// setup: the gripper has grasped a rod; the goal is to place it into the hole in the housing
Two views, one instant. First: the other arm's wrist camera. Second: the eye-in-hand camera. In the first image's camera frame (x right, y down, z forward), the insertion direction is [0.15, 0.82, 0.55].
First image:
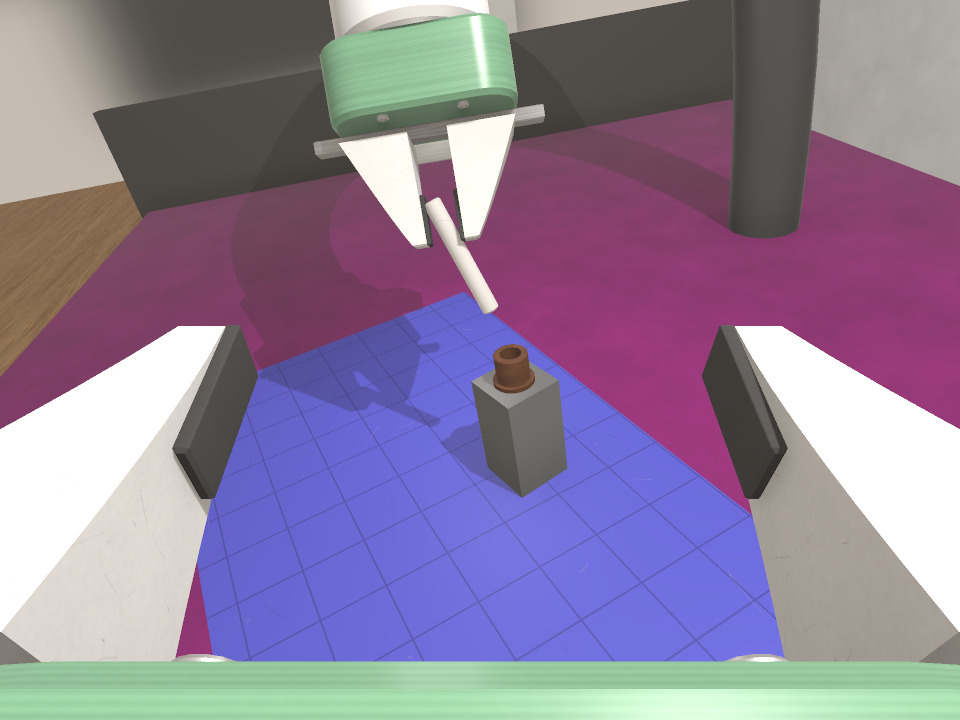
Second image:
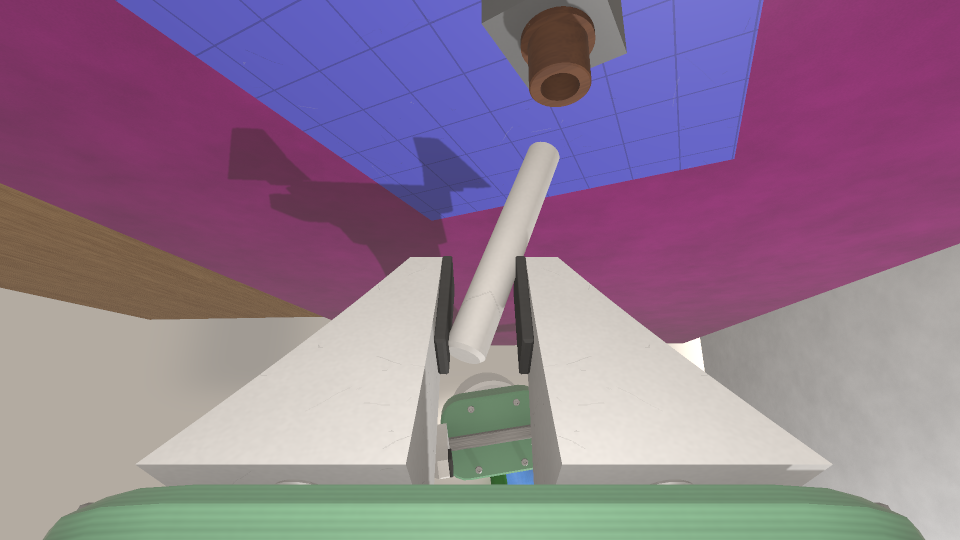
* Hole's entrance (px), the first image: x=510, y=353
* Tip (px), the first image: x=491, y=310
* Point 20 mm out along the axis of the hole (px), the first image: x=505, y=318
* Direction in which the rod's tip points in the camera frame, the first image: [0.48, 0.83, 0.29]
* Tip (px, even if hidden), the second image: x=544, y=153
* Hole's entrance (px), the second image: x=559, y=87
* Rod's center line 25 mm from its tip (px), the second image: x=515, y=226
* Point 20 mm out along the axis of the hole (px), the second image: x=563, y=150
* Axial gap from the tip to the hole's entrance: 23.3 mm
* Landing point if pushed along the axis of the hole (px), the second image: x=540, y=77
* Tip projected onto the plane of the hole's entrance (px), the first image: x=497, y=350

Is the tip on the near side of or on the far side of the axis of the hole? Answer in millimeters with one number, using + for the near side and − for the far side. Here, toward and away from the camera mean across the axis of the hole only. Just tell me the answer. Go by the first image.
-3.8

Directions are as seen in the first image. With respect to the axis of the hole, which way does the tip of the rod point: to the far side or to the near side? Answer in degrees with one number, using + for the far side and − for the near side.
-15

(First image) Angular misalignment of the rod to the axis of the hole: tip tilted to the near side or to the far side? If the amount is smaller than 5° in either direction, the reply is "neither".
Near side

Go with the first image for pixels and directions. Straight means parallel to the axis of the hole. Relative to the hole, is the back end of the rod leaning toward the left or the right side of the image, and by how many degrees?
Toward the left side, 19 degrees

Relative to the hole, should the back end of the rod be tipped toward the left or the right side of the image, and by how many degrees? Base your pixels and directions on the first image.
Toward the right side, 19 degrees

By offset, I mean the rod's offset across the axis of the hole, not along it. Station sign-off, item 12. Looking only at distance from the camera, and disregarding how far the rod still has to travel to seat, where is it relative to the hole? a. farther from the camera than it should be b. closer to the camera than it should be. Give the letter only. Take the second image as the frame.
b
